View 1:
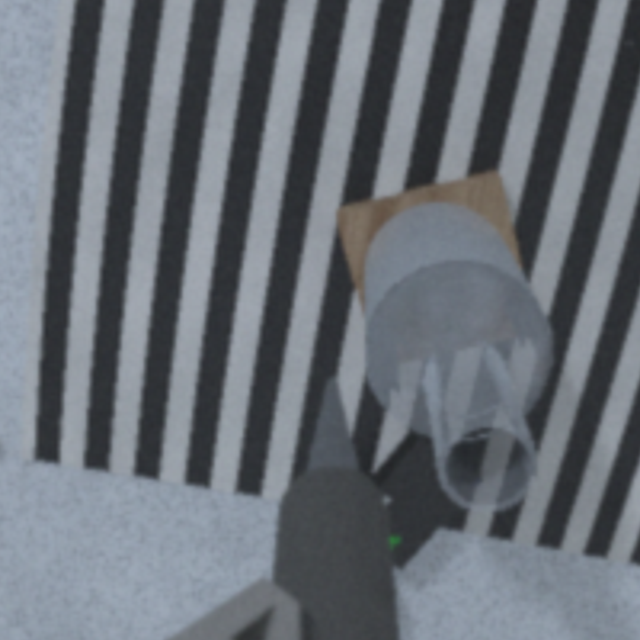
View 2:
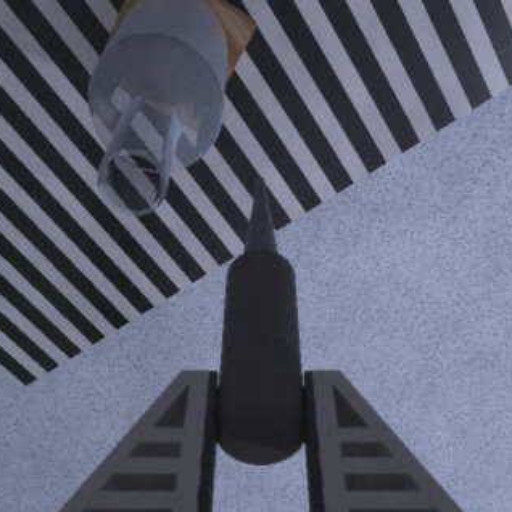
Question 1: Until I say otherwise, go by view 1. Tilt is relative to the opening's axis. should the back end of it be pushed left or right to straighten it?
left

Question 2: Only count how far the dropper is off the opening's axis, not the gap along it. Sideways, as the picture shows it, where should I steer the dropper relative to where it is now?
Further right

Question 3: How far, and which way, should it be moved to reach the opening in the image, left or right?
26 mm right

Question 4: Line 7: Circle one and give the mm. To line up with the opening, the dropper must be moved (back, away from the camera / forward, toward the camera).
Back, away from the camera, 25 mm

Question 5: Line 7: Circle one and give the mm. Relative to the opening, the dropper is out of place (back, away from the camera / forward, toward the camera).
Forward, toward the camera, 25 mm
